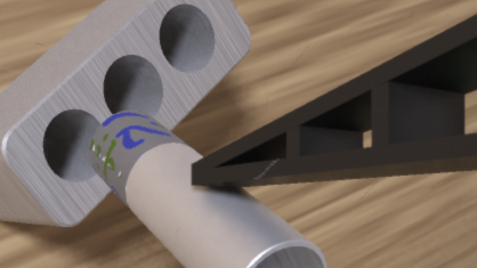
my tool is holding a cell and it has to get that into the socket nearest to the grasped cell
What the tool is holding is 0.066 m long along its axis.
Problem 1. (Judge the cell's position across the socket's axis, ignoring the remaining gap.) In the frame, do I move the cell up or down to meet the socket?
up
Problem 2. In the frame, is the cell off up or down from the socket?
down
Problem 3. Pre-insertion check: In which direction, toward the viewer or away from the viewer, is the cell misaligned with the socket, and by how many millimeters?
Toward the viewer, 1.9 mm
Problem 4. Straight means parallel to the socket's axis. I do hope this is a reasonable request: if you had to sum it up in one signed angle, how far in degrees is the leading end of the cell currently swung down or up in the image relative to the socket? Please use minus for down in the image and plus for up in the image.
+23°
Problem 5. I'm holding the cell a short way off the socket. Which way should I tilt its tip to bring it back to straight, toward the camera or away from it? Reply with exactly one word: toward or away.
toward
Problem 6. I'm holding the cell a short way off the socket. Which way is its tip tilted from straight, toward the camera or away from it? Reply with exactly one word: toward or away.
away
